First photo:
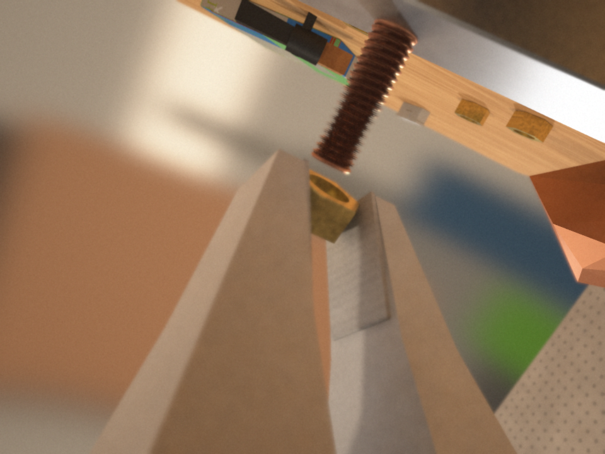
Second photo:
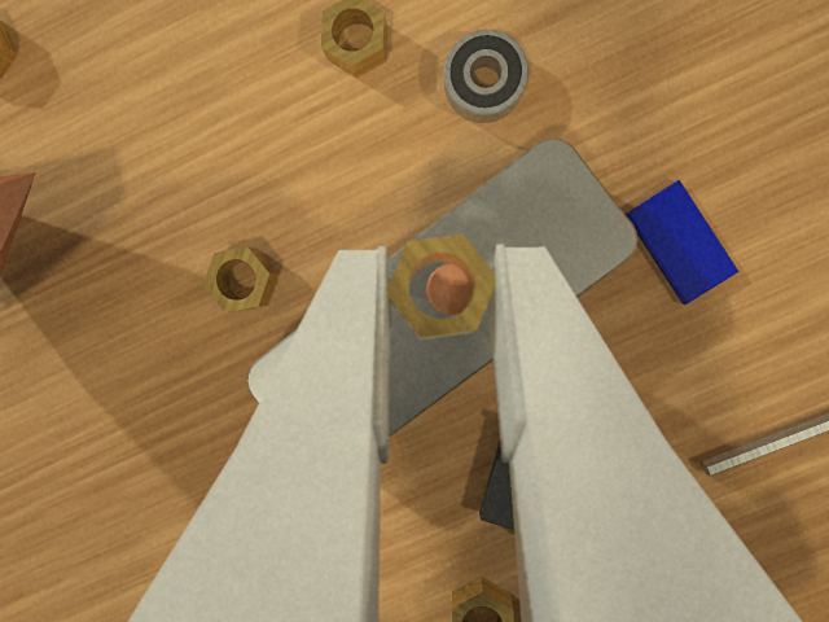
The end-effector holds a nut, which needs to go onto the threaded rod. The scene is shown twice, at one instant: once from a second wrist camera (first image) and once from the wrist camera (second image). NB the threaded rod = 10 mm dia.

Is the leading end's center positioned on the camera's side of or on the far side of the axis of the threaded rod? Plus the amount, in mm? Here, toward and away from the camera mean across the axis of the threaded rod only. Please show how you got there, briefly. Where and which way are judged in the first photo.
Leading end at [328, 188], threaded rod at [330, 164]
Gap along the axis ≈ 5.0 mm
Pushed straight on, it lands at [339, 167]
Its miss has a component of 0.4 px away from the camera
Scale that way ≈ 0.49 px/mm
Offset = 0.4 / 0.49 = 0.8 mm
Answer: far side, 0.8 mm

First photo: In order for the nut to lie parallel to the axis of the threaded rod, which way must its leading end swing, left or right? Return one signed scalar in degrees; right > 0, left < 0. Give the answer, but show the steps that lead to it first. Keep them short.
Leading end at [328, 188]
10 mm back along its center line: [305, 223]
If it were straight, that would be at [309, 226]
The difference has a component of 5.0 px left
At about 4.33 px/mm, that's 5.0 / 4.33 = 1.2 mm
Its tail end leans asin(1.2 / 10) = 7° that way, so its leading end points right
Answer: -7

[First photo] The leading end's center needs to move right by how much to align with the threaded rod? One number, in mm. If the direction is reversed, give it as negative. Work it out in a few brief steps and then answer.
Leading end at [328, 188], threaded rod at [330, 164]
Gap along the axis ≈ 5.0 mm
Pushed straight on, it lands at [339, 167]
Its miss has a component of 9.6 px right
Scale that way ≈ 4.55 px/mm
Offset = 9.6 / 4.55 = 2.1 mm
Answer: -2.1

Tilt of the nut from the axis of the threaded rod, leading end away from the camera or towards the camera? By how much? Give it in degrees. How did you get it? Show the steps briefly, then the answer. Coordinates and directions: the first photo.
Leading end at [328, 188]
10 mm back along its center line: [305, 223]
If it were straight, that would be at [309, 226]
The difference has a component of 0.8 px away from the camera
At about 1.12 px/mm, that's 0.8 / 1.12 = 0.7 mm
Its tail end leans asin(0.7 / 10) = 4° that way, so its leading end points towards the camera
Answer: towards, 4°
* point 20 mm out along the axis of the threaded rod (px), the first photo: [291, 242]
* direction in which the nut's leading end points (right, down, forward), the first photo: [0.52, -0.79, -0.33]
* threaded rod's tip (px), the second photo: [452, 289]
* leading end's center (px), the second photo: [439, 291]
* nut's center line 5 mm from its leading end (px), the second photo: [440, 288]
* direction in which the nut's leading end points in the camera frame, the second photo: [0.01, 0.08, 1.00]
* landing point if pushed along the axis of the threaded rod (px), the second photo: [440, 291]

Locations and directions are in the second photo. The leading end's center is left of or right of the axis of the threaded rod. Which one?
left
